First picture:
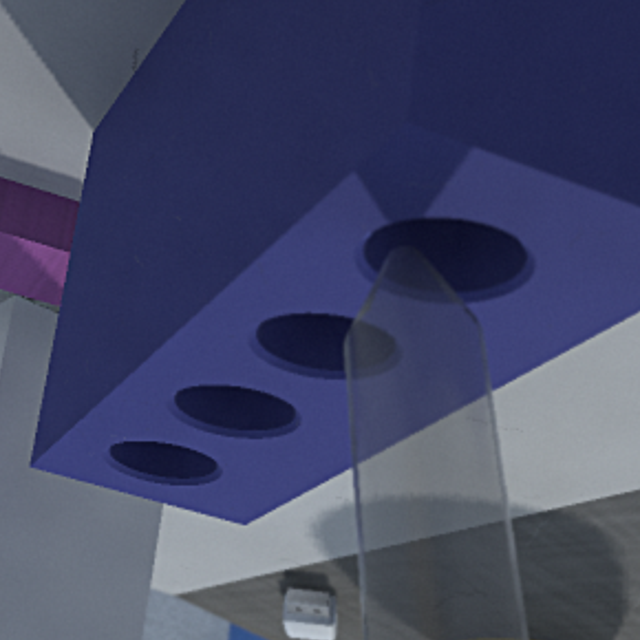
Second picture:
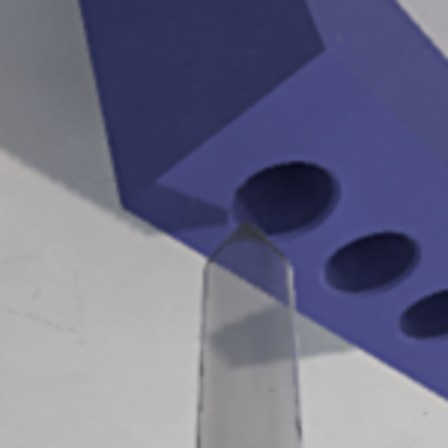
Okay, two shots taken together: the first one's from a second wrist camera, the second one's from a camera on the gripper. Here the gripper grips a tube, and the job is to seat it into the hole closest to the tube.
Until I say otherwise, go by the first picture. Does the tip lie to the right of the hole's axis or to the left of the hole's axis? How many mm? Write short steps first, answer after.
Tip at (404, 257), hole at (443, 262)
Gap along the axis ≈ 2.3 mm
Pushed straight in, it lands at (406, 234)
Its miss has a component of 39.0 px to the left
Scale that way ≈ 11.65 px/mm
Offset = 39.0 / 11.65 = 3.3 mm
Answer: 3.3 mm left
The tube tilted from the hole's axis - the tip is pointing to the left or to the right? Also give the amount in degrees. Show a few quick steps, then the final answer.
Tip at (404, 257)
30 mm back along its center line: (434, 544)
If it were straight, that would be at (368, 592)
The difference has a component of 60.5 px to the right
At about 13.36 px/mm, that's 60.5 / 13.36 = 4.5 mm
Its rear end leans asin(4.5 / 30) = 9° that way, so its tip points to the left
Answer: 9 degrees left
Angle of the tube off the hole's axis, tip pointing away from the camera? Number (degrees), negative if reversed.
17
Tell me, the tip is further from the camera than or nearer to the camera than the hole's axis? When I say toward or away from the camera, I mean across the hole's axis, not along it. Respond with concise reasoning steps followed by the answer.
The first picture: tip at (404, 257), hole at (443, 262)
The second picture: tip at (247, 230), hole at (283, 204)
Let g be the gap along the axis, d the offset away from the first picture's camera, and s the offset to the right in the first picture
s ≈ -3.4 mm
In the first picture it looks -0.2 mm out along the axis: 0.88 g + 0.48 d + 0.01 s = -0.2
In the second picture it looks -5.7 mm across the axis (right is positive): 0.8 d + 0.6 s = -5.7
Solving: g = 2.3 mm, d = -4.6 mm
Answer: nearer
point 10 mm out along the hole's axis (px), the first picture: (433, 364)
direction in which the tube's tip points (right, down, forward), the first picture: [0.05, -0.79, 0.61]
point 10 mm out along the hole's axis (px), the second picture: (302, 261)
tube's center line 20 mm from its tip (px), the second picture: (248, 329)
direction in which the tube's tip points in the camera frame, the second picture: [0.00, -0.66, 0.75]
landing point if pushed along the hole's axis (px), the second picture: (243, 217)
